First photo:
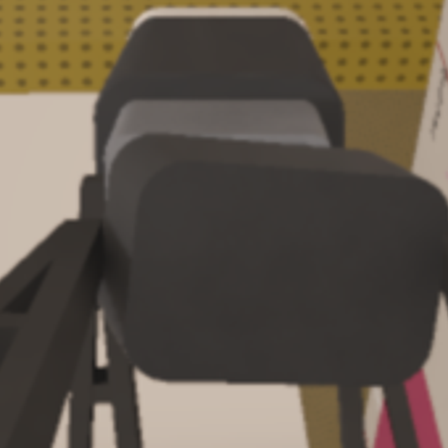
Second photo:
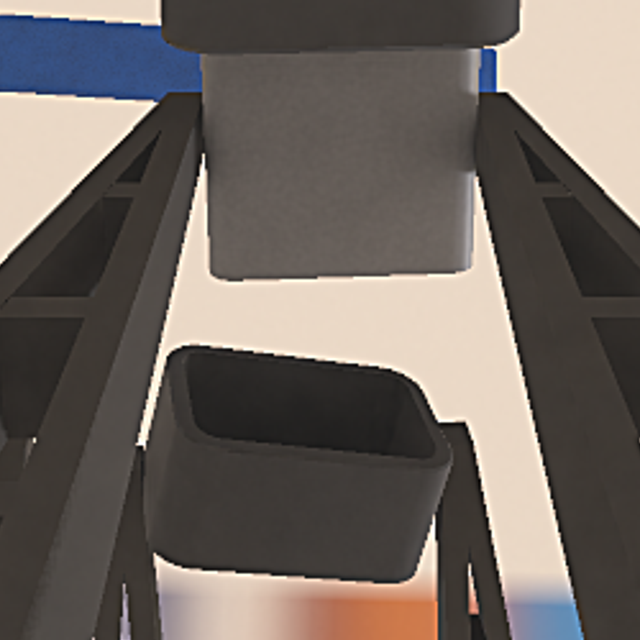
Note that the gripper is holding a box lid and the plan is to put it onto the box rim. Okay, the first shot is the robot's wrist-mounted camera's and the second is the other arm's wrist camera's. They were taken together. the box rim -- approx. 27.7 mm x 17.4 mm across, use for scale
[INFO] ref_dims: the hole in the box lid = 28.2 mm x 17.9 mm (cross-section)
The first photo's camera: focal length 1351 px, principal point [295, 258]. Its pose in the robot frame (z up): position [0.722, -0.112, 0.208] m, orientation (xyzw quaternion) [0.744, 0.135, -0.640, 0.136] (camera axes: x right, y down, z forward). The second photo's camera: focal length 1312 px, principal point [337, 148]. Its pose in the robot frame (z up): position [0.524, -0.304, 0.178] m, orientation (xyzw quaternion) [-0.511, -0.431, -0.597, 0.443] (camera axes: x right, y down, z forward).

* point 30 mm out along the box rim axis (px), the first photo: [218, 276]
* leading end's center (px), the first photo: [249, 240]
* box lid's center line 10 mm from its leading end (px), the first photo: [276, 264]
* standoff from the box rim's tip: 20.4 mm
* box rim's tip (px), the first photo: [219, 204]
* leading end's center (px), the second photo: [308, 403]
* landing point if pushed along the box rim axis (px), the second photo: [306, 240]
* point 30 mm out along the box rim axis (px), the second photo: [338, 479]

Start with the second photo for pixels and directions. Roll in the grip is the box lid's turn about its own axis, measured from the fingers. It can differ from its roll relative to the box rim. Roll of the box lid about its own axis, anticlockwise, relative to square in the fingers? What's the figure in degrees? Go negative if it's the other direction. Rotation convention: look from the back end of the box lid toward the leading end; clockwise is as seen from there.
-7

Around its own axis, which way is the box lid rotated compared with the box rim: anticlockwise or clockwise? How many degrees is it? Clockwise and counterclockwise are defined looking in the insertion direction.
clockwise, 7 degrees
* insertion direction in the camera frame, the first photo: [-0.05, -0.28, 0.96]
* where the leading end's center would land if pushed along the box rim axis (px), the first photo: [246, 195]
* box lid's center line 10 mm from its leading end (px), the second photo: [287, 476]

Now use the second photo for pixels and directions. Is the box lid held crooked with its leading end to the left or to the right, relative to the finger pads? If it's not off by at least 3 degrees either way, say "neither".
right

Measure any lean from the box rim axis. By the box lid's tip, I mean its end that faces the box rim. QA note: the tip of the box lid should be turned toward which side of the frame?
Left

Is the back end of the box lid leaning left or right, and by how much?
Left, 14°
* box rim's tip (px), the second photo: [337, 243]
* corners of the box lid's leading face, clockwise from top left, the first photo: [112, 128], [401, 152], [373, 341], [92, 332]
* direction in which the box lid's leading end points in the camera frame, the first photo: [-0.30, -0.25, 0.92]
